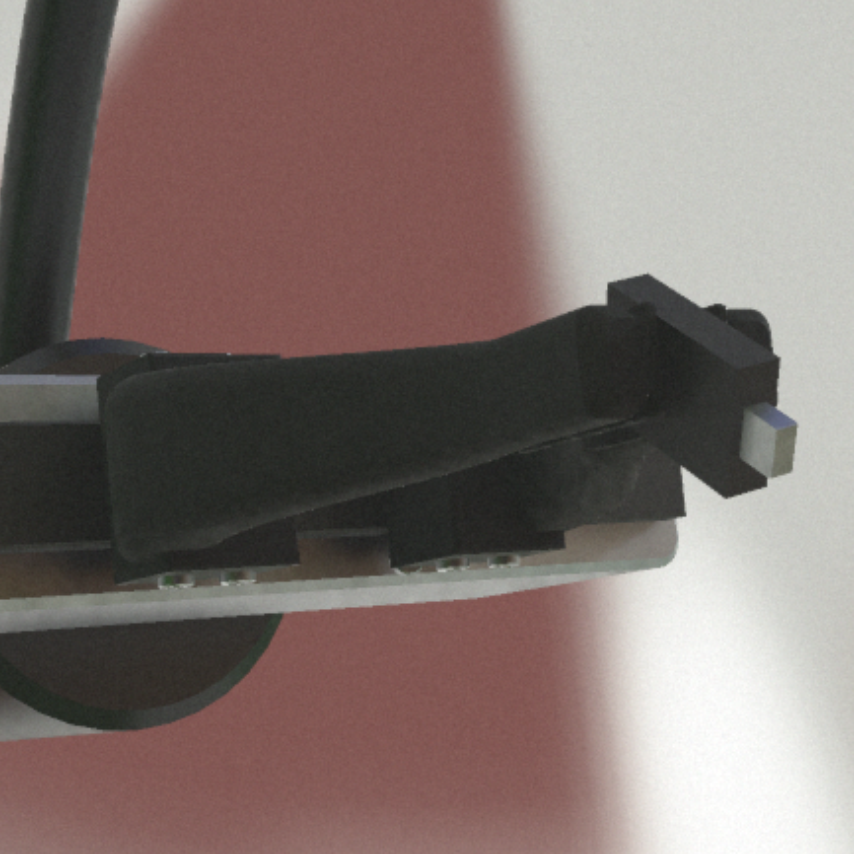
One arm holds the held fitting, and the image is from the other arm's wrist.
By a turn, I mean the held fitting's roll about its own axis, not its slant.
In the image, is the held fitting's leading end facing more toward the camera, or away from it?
Toward

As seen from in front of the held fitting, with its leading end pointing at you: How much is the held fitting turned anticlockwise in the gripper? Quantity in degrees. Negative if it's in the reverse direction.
14
